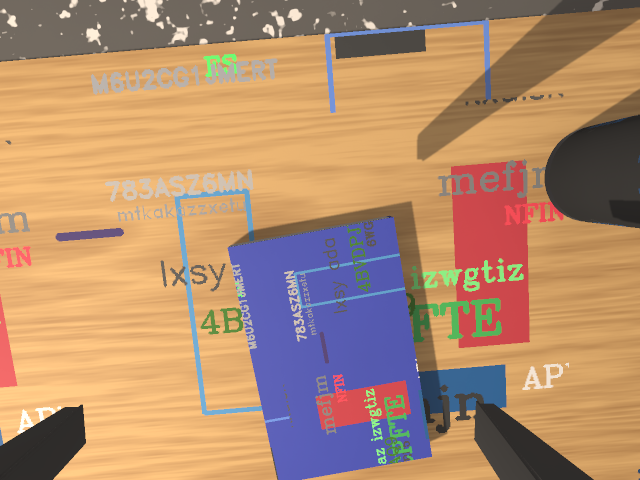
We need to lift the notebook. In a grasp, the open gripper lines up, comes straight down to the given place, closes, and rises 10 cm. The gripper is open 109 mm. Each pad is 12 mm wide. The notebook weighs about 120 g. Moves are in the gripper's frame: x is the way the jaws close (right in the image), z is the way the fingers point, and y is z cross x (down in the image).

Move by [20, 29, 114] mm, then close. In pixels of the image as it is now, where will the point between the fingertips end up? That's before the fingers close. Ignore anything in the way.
[334, 355]

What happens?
It's held firmly, and lifts cleanly.
